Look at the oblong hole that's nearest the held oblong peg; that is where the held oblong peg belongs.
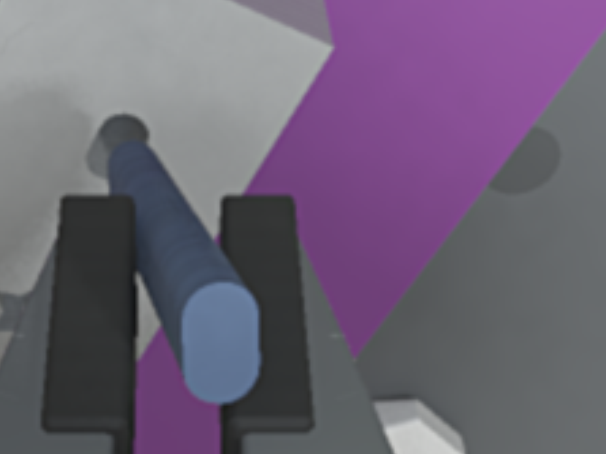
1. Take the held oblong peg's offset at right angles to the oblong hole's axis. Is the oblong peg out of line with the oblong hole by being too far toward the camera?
Yes
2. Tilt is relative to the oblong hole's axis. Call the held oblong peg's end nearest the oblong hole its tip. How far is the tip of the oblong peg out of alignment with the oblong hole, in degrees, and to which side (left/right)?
8 degrees, left
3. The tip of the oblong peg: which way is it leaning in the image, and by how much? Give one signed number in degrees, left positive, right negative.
8°
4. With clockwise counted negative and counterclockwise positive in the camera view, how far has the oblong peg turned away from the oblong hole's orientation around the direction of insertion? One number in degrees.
+26°
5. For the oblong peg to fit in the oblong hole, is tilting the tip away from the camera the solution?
No
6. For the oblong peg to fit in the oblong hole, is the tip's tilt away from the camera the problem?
Yes
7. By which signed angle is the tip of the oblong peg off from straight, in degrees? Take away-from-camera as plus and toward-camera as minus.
+21°
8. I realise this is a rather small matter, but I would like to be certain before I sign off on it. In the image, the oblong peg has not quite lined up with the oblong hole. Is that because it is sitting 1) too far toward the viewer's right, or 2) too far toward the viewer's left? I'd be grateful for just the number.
1
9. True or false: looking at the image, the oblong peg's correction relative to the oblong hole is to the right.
False
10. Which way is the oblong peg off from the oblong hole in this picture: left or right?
right
